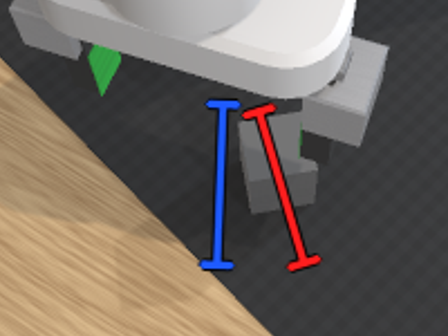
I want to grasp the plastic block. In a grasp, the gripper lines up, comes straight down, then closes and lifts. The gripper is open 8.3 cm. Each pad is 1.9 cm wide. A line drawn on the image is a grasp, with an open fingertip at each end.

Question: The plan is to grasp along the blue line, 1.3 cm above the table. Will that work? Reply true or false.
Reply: false
